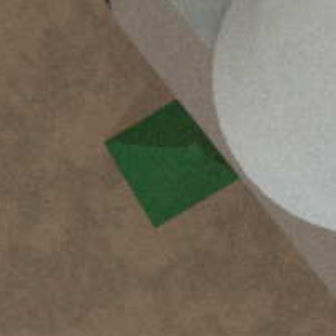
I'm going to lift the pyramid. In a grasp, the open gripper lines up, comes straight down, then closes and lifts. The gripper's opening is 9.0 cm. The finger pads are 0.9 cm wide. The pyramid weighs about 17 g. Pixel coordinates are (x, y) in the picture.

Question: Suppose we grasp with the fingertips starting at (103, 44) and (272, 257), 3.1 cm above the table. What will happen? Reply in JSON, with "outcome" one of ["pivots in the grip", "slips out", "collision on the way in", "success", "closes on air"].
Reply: {"outcome": "success"}
